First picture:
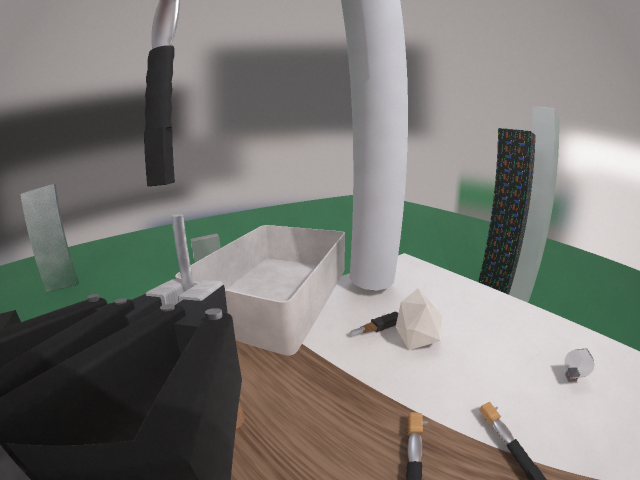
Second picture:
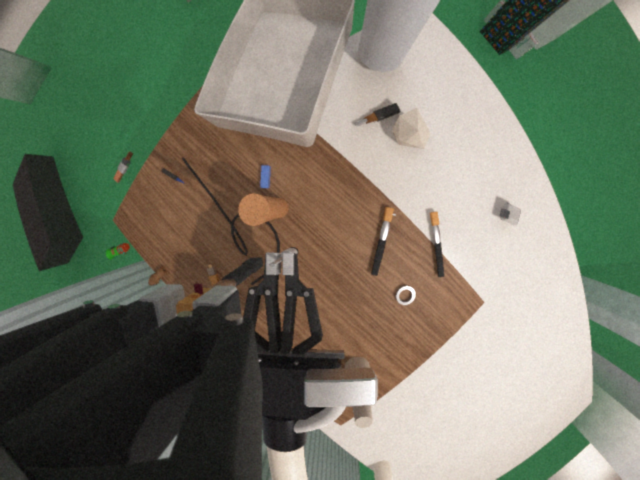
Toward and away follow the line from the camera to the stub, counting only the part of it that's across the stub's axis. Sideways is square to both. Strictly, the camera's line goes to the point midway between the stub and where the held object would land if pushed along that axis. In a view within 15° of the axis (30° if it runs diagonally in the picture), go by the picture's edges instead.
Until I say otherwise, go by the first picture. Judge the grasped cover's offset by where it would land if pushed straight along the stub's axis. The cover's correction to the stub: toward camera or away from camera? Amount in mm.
Toward camera, 8 mm.
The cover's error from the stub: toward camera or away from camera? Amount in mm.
Away from camera, 8 mm.
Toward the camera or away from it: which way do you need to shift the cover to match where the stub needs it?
Toward
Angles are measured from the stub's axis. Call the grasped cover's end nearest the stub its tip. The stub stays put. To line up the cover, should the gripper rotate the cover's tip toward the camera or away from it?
Rotate the tip 4° toward the camera.
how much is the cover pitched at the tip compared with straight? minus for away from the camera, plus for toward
-4°
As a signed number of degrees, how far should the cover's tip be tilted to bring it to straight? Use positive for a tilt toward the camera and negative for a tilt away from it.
+4°
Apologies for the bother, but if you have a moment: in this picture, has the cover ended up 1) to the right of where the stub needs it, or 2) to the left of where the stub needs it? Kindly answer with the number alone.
2
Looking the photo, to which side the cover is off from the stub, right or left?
Left
